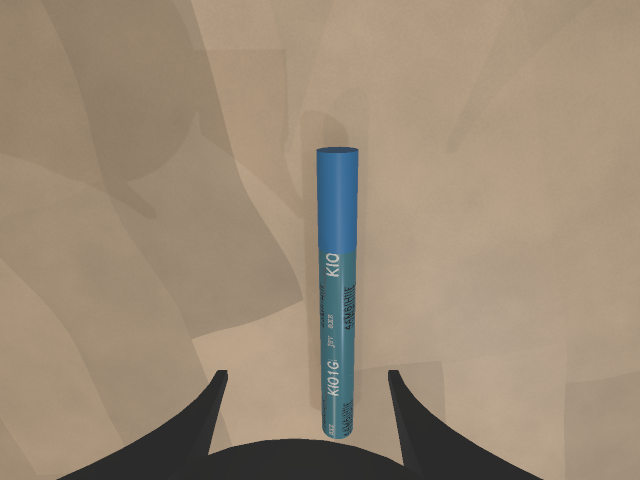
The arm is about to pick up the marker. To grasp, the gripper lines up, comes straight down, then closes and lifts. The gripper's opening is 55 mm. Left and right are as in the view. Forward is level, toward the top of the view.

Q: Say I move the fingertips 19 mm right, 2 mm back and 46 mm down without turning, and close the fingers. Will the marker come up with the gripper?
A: Yes.
